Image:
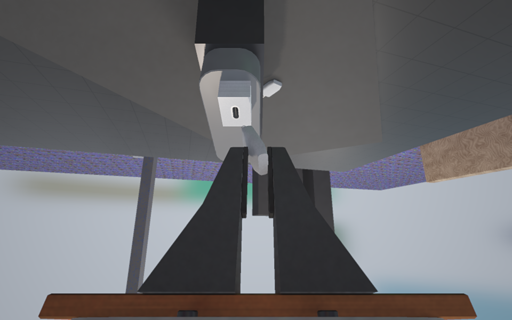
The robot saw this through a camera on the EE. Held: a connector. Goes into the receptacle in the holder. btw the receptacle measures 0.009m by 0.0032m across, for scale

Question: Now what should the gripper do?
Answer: Swing the connector's rear end 16 deg to the left and 24 deg away from the viewer, pivoting on its tip. Shift the connector 5.0 mm to the left. Then push it straight in.
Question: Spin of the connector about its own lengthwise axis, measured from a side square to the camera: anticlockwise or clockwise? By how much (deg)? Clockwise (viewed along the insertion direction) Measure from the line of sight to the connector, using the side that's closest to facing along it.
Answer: 22 deg clockwise
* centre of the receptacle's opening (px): [235, 112]
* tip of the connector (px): [244, 132]
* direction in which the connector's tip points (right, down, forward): [-0.31, -0.54, 0.78]
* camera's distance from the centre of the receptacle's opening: 13.2 cm
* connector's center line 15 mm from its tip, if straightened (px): [243, 156]
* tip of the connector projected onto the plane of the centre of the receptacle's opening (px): [244, 113]
